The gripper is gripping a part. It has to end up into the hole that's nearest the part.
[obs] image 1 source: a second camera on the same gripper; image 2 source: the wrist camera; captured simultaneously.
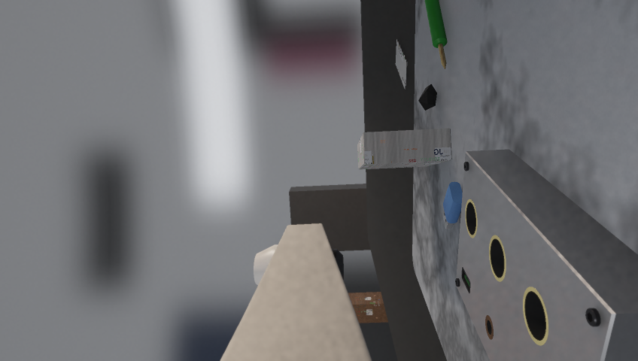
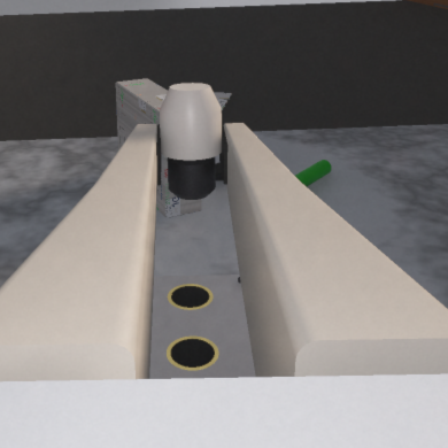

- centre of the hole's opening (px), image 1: (497, 258)
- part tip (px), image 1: (343, 268)
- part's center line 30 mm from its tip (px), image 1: (267, 268)
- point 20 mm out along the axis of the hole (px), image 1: (445, 260)
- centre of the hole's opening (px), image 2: (192, 352)
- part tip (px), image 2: (192, 194)
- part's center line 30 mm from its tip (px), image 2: (190, 100)
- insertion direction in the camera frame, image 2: [0.01, 0.96, 0.28]
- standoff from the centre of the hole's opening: 61 mm
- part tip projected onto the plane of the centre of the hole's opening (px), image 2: (193, 358)
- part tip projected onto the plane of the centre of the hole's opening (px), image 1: (500, 262)
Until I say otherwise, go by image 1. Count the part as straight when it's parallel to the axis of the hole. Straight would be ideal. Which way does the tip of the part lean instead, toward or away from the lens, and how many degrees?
Toward the lens, 4°
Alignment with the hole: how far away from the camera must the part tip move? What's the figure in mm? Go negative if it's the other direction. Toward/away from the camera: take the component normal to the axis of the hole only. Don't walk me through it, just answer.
3
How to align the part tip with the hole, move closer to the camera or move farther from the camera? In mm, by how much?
farther, 3 mm
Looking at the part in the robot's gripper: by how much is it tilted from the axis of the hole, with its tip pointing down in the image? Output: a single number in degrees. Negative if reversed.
2
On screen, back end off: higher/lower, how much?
Higher, 2°
